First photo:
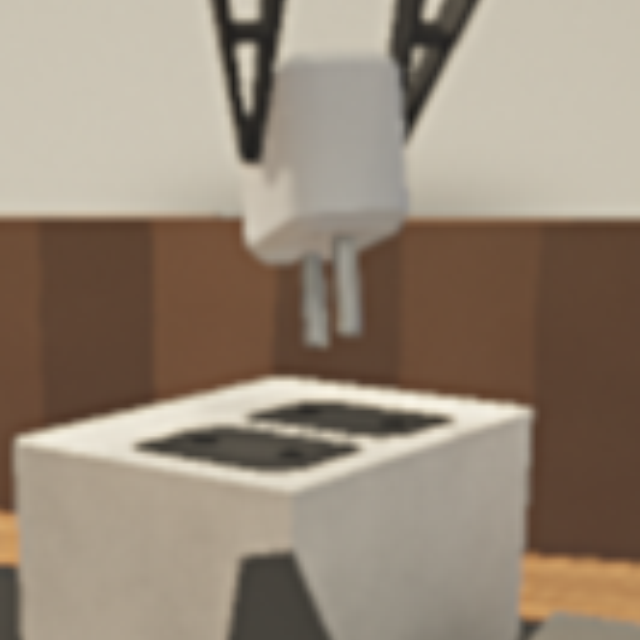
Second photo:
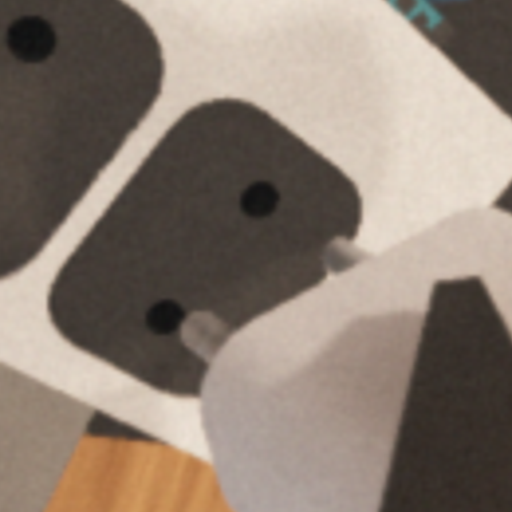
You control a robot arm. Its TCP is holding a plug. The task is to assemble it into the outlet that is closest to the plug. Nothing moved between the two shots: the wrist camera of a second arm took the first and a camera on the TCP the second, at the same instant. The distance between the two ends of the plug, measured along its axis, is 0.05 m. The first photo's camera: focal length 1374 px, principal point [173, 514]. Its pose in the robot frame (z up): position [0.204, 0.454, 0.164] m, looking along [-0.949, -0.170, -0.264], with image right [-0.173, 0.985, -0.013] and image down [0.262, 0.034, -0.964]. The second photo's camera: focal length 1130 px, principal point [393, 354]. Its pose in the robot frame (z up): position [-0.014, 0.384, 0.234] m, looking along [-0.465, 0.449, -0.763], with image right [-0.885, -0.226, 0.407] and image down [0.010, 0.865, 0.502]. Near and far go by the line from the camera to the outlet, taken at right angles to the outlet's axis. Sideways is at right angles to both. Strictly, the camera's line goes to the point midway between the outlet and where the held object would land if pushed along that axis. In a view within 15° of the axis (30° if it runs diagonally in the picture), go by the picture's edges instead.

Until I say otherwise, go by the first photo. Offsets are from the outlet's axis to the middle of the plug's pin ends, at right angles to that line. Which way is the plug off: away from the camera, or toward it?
away

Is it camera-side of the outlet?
No.

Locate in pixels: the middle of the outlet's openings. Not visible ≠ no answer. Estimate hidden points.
[349, 417]

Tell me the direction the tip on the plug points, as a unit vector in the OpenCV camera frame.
[0.08, 1.00, 0.03]

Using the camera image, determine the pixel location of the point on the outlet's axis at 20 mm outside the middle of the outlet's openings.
[351, 314]

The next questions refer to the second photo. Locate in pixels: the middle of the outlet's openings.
[211, 259]

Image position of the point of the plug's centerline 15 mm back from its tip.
[344, 340]

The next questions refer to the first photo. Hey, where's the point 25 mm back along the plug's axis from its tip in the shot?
[323, 209]

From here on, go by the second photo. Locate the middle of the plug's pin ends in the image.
[267, 289]

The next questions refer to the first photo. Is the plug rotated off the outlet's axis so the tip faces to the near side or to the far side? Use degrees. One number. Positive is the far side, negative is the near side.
-13

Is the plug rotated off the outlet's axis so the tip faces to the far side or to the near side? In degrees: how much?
13 deg to the near side

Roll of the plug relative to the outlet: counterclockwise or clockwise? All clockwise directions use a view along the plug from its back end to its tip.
Clockwise

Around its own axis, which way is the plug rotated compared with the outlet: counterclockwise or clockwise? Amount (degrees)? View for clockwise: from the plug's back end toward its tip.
37 deg clockwise

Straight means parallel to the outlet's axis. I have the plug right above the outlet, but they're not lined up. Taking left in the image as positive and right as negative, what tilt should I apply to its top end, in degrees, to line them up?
-5°

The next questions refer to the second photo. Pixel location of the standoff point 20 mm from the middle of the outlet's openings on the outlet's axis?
[263, 339]

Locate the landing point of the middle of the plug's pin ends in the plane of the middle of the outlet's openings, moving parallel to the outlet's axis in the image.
[229, 234]

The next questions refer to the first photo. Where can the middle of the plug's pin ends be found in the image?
[333, 340]

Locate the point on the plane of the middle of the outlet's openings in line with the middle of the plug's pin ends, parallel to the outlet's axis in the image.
[331, 415]
